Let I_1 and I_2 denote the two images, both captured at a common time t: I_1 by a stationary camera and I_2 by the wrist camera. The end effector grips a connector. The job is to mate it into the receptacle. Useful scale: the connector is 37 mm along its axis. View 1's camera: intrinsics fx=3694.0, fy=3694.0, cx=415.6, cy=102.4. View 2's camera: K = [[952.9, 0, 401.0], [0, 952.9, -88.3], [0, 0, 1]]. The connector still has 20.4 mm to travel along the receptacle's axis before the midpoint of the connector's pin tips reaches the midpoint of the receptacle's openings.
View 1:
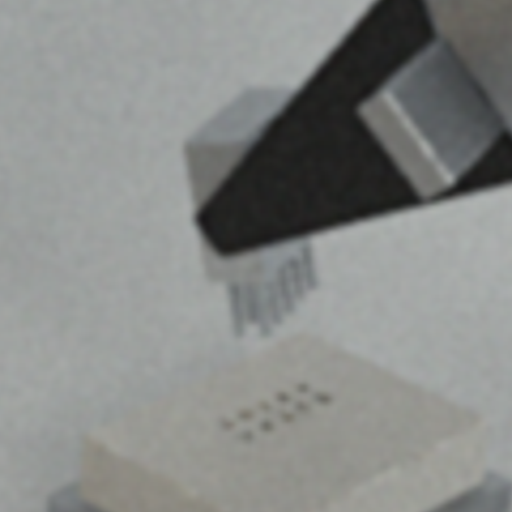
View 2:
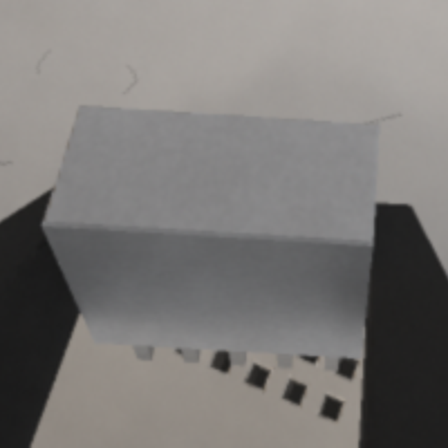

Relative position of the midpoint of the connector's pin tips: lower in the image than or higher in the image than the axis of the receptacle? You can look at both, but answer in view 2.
Higher
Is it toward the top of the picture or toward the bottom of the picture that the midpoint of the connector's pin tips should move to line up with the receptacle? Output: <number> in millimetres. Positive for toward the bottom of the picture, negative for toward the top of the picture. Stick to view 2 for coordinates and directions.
0.7
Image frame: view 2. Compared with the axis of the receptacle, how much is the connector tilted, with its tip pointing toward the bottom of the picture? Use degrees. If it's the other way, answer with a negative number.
15
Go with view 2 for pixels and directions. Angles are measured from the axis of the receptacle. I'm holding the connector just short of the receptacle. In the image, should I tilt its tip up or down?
Up
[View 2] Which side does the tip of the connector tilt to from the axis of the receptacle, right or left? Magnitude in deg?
1 degree left
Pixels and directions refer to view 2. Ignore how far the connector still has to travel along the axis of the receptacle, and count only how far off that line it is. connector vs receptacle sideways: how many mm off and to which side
1.3 mm, left
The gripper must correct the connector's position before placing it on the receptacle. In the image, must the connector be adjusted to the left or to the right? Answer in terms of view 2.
To the right
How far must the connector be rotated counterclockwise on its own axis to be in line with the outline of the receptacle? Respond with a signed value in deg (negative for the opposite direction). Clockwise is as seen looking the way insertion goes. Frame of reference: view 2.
-18
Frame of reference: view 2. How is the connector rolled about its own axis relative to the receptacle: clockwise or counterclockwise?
Counterclockwise
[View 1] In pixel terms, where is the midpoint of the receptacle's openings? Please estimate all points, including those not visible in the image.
[274, 410]
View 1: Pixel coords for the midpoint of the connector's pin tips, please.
[277, 311]
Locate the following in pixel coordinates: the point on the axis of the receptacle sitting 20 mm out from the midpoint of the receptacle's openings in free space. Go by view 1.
[283, 310]
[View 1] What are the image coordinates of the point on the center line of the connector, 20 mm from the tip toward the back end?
[259, 205]
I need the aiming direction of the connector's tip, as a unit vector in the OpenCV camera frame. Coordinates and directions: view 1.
[0.14, 0.94, 0.32]
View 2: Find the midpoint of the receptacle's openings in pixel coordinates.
[266, 355]
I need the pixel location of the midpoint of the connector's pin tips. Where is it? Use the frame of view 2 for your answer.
[242, 334]
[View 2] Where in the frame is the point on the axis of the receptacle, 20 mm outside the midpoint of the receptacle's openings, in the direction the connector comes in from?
[253, 341]
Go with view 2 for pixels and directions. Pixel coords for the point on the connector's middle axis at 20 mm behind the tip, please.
[231, 257]
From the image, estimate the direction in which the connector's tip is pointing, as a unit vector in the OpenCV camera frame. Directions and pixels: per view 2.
[-0.07, 0.69, 0.72]
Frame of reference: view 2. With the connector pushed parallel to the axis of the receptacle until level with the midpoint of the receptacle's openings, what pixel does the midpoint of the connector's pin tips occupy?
[257, 350]
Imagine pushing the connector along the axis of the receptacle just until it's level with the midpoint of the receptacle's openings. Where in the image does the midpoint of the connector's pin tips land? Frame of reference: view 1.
[268, 412]
